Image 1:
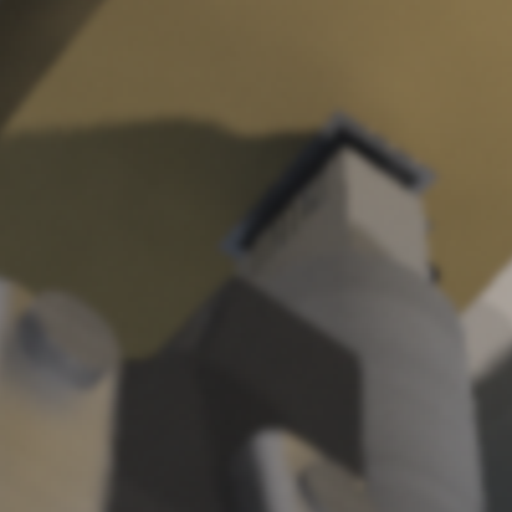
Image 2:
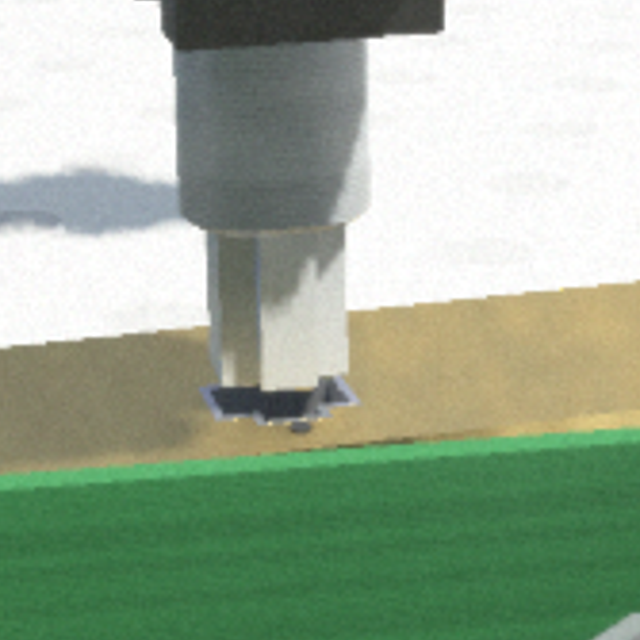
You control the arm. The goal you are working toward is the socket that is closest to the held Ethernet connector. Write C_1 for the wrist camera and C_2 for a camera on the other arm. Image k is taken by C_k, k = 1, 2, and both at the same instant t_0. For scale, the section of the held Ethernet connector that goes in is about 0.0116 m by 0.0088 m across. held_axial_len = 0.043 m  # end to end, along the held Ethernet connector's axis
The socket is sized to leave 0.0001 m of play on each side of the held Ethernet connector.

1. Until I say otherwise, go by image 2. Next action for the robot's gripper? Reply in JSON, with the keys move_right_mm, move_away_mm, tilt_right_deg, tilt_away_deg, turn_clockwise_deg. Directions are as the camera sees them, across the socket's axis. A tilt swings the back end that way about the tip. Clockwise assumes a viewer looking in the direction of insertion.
{"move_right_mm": 0.0, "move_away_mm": 0.0, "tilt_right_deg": 0, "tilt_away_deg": 0, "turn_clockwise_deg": -2}
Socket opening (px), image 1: (327, 211)
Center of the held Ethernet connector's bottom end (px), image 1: (328, 231)
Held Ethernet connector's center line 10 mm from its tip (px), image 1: (331, 315)
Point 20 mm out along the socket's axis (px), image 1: (332, 383)
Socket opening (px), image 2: (278, 395)
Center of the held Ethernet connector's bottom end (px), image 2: (278, 369)
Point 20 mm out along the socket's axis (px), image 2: (272, 186)
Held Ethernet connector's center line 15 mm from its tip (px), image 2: (274, 212)
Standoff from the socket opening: 2.6 mm
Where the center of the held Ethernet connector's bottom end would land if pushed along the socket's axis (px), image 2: (278, 395)
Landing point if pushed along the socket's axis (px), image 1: (327, 211)
